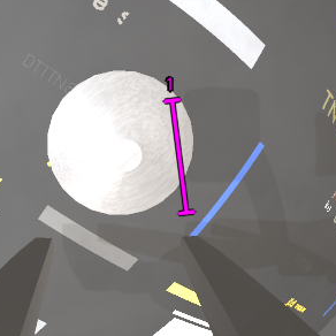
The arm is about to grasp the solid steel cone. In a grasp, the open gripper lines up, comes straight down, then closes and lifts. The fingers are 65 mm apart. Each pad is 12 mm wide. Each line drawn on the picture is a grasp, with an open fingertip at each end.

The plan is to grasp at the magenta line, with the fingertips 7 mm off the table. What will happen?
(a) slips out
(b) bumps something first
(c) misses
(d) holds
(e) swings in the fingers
a
